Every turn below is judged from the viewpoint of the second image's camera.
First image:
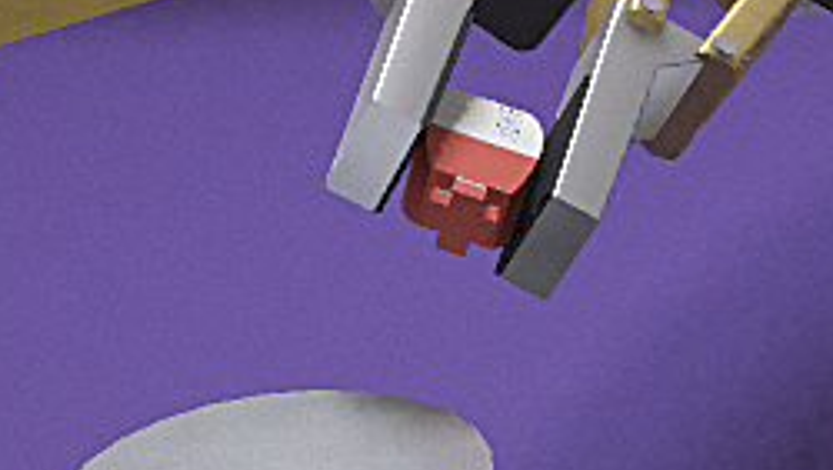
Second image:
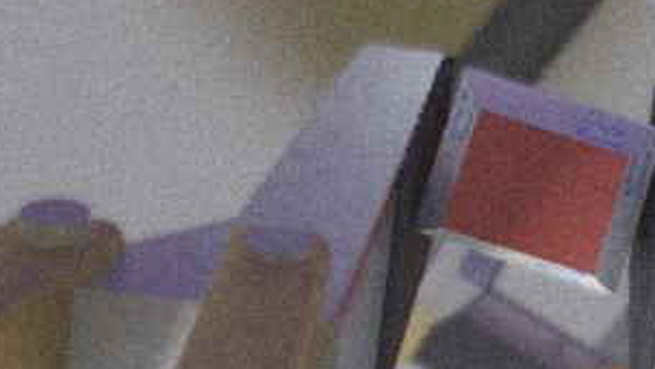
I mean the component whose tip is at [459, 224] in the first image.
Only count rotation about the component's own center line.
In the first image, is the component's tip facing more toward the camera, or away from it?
toward
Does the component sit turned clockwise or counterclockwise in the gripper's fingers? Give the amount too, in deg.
clockwise, 10 degrees
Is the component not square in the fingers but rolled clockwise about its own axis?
yes
